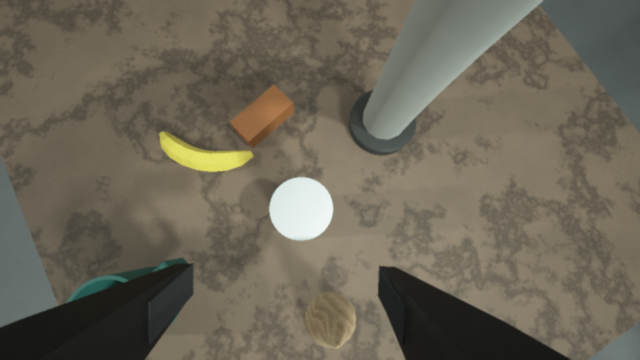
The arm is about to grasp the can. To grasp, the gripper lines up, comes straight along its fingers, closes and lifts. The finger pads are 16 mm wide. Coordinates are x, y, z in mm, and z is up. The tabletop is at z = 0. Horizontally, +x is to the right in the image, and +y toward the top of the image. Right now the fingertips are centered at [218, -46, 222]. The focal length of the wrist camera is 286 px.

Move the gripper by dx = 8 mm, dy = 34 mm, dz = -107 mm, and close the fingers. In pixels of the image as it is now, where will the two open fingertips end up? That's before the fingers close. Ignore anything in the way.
[253, 220] and [357, 222]

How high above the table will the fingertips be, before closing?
116 mm

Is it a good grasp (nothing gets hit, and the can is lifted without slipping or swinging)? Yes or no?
Yes
